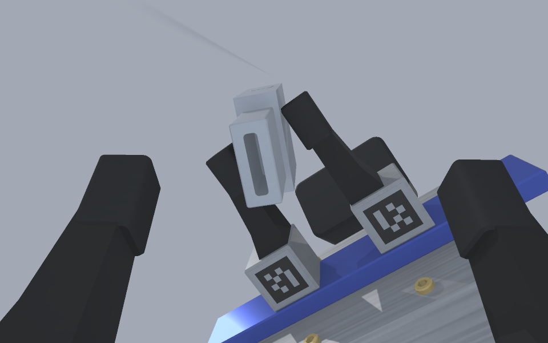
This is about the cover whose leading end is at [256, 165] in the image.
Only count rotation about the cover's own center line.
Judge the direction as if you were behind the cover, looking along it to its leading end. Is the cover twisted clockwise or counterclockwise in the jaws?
Counterclockwise
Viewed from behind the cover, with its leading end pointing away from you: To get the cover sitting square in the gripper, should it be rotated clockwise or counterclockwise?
Clockwise
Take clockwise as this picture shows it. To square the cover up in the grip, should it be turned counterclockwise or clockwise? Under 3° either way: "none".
Counterclockwise
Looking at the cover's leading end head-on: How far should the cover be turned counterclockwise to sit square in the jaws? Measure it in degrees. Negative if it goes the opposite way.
+25
